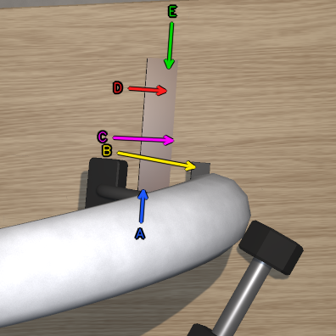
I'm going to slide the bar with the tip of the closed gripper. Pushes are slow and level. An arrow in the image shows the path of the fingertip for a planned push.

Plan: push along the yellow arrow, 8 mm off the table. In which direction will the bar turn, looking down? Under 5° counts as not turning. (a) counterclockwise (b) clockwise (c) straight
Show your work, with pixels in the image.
The push goes from [118, 152] to [193, 167].
In the image, it goes mostly right.
The center of mass is at [157, 133].
The push's line passes below the center of mass.
Pushing right, below the center of mass, turns it counterclockwise.
Answer: a
